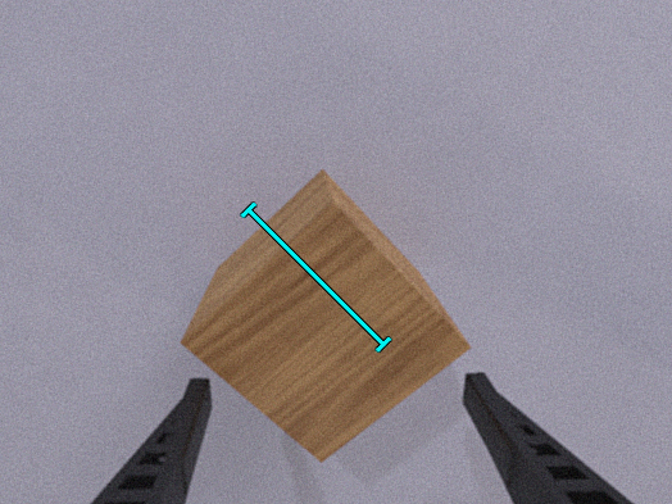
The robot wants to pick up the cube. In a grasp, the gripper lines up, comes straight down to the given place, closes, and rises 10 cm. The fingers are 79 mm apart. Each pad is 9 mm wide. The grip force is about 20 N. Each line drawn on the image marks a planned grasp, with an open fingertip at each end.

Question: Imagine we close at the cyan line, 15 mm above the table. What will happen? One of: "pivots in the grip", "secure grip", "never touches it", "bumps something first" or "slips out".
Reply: secure grip
